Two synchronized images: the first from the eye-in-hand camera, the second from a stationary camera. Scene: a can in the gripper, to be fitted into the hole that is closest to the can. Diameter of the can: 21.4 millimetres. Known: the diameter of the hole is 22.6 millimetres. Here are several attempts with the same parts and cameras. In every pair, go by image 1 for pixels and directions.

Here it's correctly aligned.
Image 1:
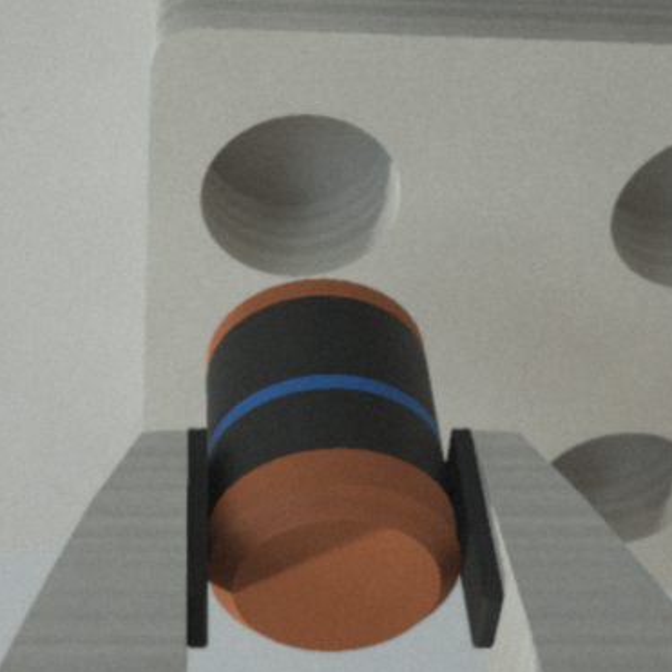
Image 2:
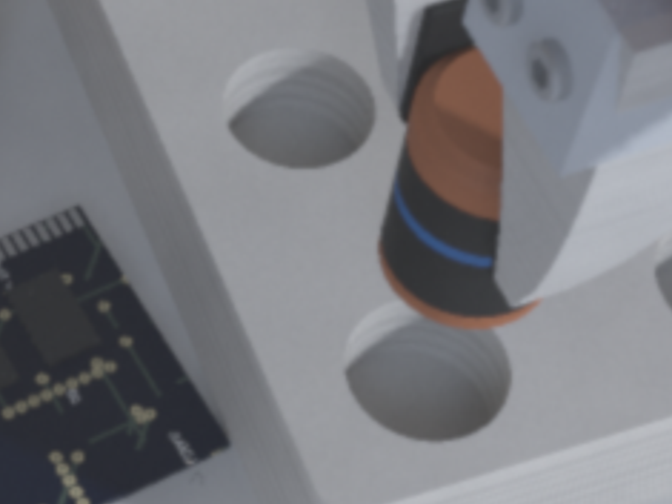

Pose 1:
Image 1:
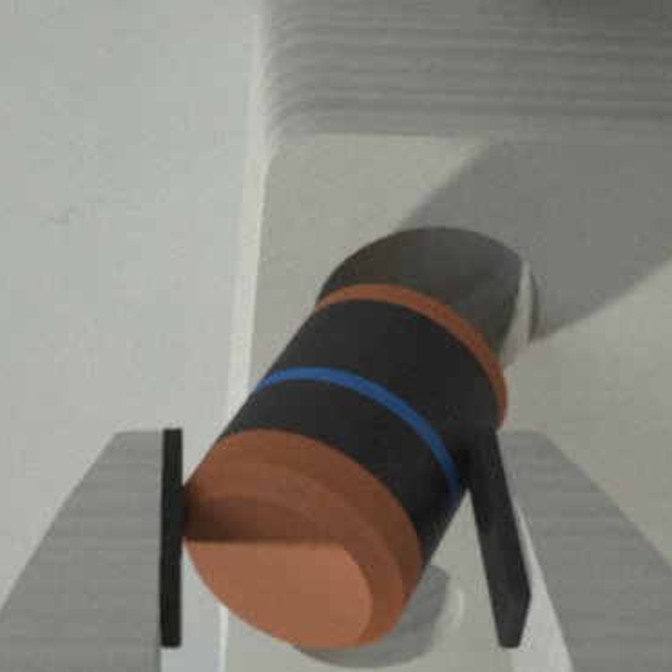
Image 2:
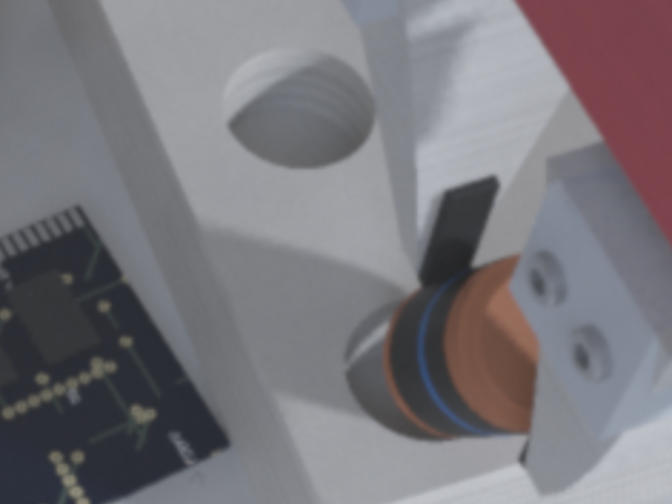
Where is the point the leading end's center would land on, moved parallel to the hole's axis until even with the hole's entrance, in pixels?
(404, 334)
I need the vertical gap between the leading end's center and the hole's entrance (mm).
4 mm

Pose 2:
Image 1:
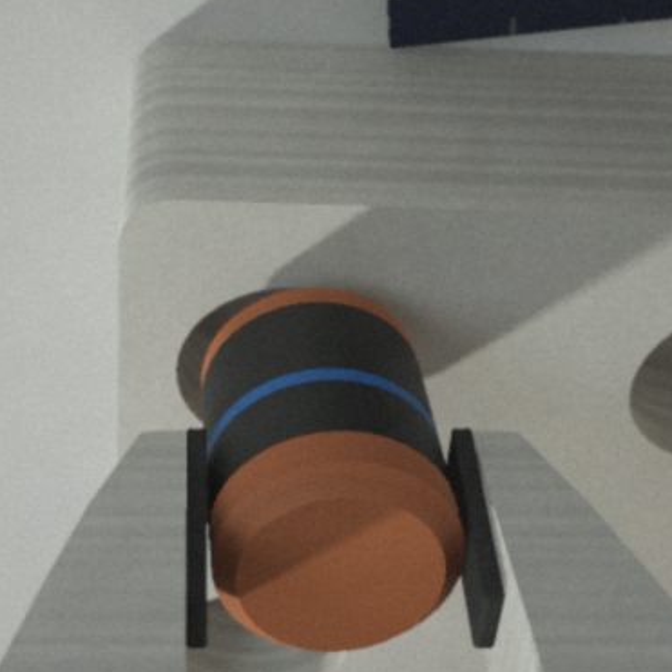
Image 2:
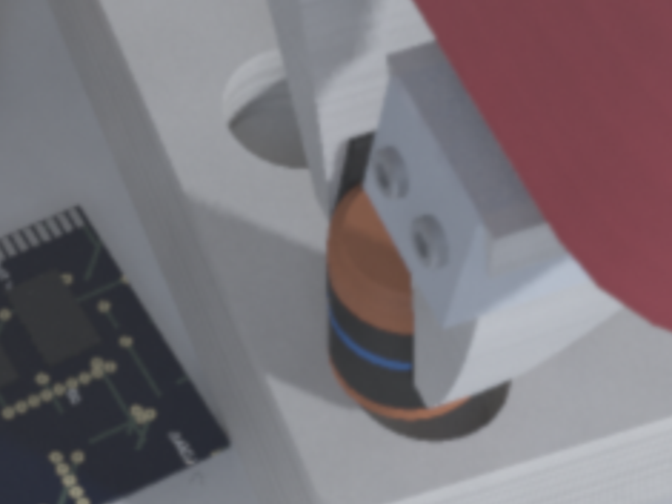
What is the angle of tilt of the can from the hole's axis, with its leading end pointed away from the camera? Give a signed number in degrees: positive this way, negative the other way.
+7
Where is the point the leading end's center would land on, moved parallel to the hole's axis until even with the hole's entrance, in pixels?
(306, 355)
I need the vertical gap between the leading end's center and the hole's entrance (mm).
2 mm

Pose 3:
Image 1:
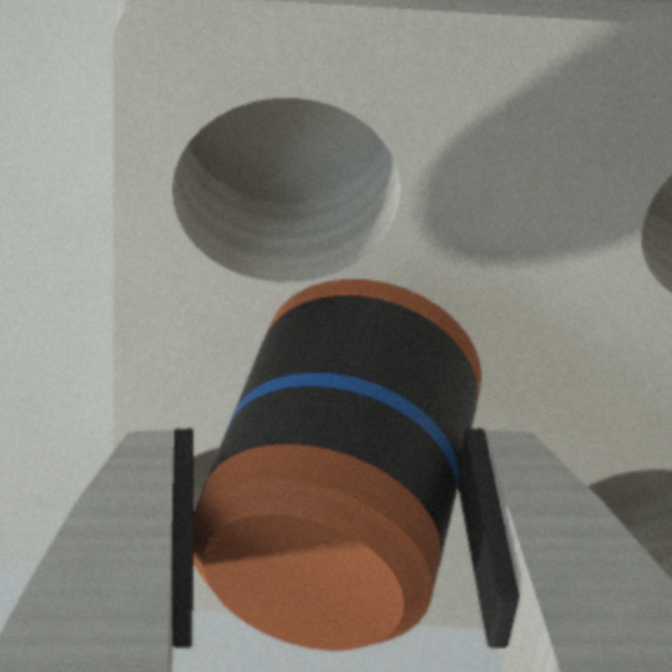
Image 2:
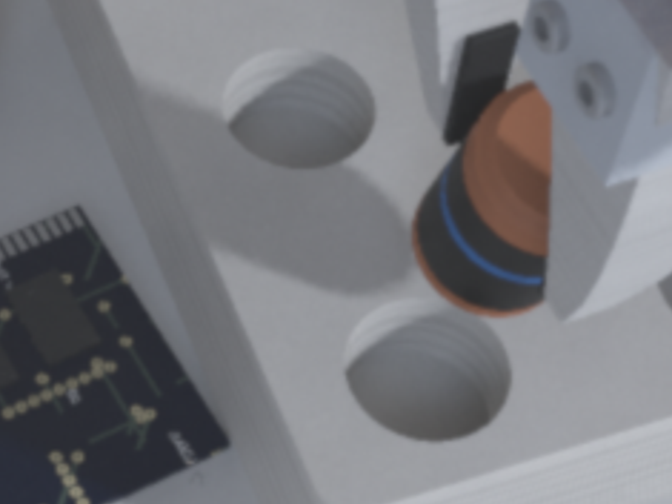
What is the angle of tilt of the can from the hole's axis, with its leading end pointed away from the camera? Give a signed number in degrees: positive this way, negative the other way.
0
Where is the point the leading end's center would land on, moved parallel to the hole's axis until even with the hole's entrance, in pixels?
(371, 284)
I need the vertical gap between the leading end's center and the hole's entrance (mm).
10 mm

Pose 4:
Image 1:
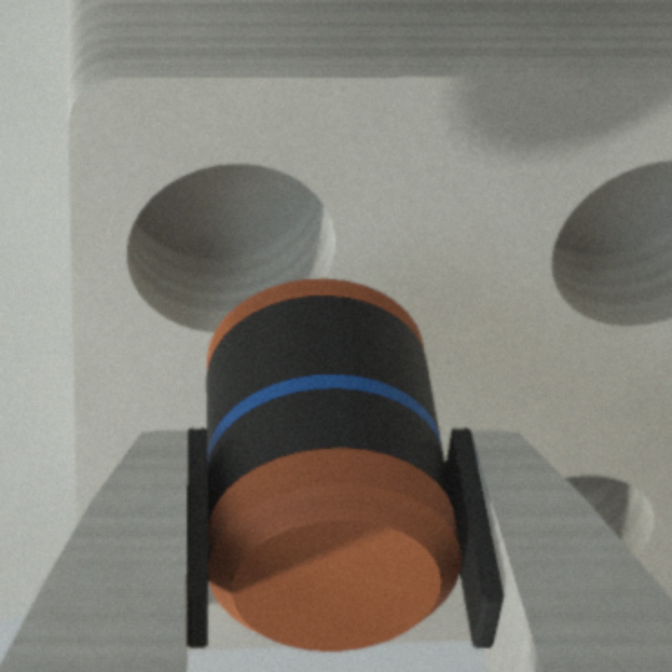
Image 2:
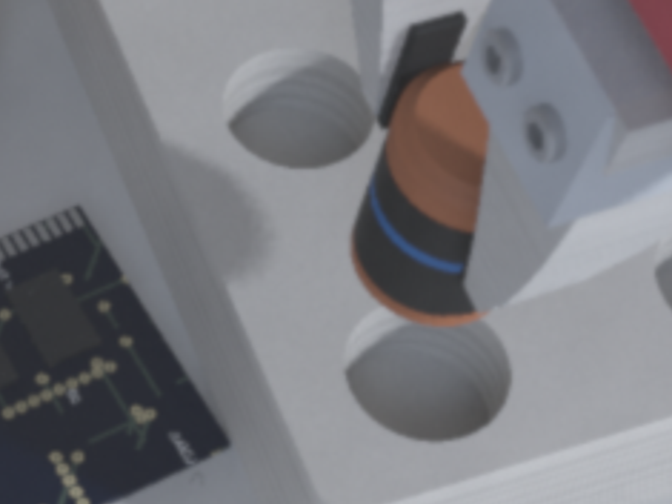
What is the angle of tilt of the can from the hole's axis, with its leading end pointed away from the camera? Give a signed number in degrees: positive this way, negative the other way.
-1
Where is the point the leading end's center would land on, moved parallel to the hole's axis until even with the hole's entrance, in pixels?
(293, 252)
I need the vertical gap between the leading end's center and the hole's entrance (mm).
16 mm

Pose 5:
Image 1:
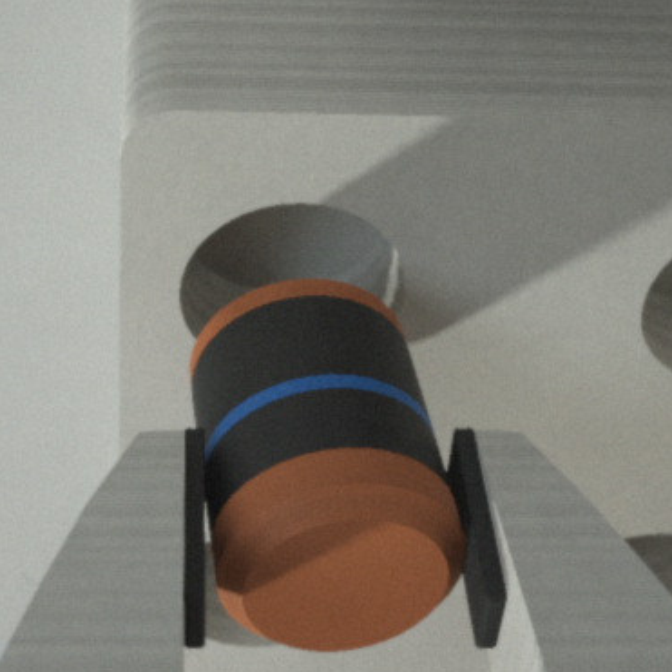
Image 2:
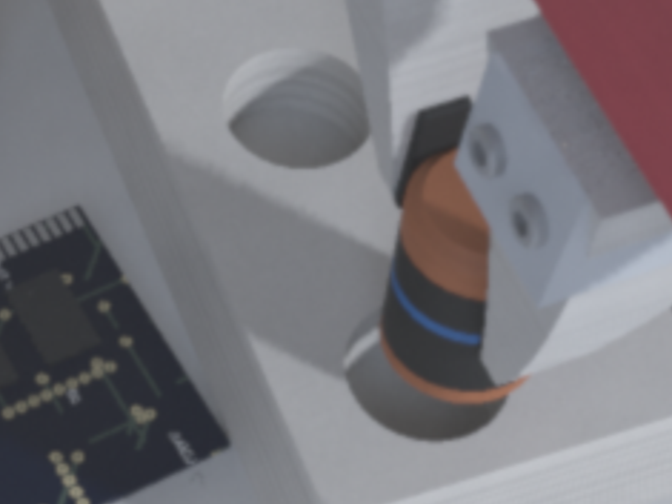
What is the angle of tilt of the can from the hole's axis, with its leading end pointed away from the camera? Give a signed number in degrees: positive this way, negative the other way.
-1
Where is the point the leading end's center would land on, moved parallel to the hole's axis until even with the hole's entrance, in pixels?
(292, 323)
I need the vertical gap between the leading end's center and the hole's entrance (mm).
4 mm
